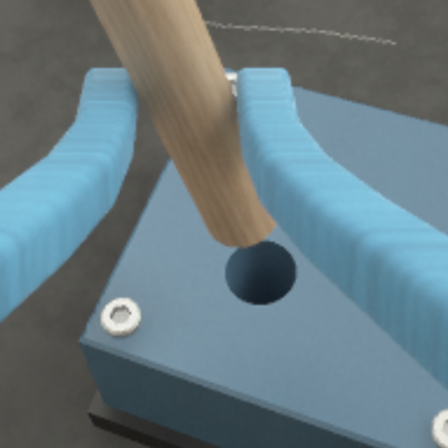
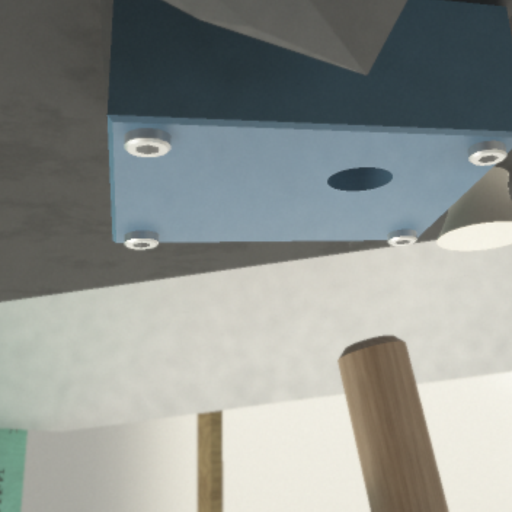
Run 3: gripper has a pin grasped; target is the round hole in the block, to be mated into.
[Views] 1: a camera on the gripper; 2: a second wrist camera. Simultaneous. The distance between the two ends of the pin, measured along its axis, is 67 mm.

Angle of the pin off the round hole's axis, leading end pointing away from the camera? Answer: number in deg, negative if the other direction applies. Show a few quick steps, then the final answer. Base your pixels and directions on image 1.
Leading end at (245, 218)
30 mm back along its center line: (188, 96)
If it were straight, that would be at (224, 94)
The difference has a component of 4.7 px away from the camera
At about 6.45 px/mm, that's 4.7 / 6.45 = 0.7 mm
Its back end leans asin(0.7 / 30) = 1° that way, so its leading end points toward the camera
So: -1
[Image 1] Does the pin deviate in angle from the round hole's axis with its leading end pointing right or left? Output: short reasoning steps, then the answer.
Leading end at (245, 218)
30 mm back along its center line: (188, 96)
If it were straight, that would be at (224, 94)
The difference has a component of 36.2 px left
At about 8.02 px/mm, that's 36.2 / 8.02 = 4.5 mm
Its back end leans asin(4.5 / 30) = 9° that way, so its leading end points right
So: Right
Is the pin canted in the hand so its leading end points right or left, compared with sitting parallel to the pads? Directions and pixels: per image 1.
Right
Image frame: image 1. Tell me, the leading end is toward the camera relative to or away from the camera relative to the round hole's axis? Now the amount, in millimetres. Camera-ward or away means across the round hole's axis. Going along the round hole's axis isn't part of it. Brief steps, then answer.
Image 1: leading end at (245, 218), round hole at (260, 272)
Image 2: leading end at (369, 342), round hole at (360, 179)
Let g be the gap along the axis, d the offset away from image 1's camera, and s the offset to the right in image 1
s ≈ -1.1 mm
In image 1 it looks 7.6 mm out along the axis: 0.48 g + 0.88 d = 7.6
In image 2 it looks 25.3 mm out along the axis: 0.94 g + 0.34 d + 0.08 s = 25.3
Solving: g = 29.8 mm, d = -7.6 mm
So: Toward, 7.6 mm
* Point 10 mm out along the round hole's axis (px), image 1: (256, 241)
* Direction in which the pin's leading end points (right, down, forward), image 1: [0.27, 0.63, 0.73]
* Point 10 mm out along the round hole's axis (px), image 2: (364, 233)
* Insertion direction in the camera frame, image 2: [-0.11, -0.91, 0.39]
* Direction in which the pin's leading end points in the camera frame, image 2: [-0.26, -0.89, 0.38]
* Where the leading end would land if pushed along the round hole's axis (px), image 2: (355, 163)
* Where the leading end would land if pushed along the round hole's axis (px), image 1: (261, 315)
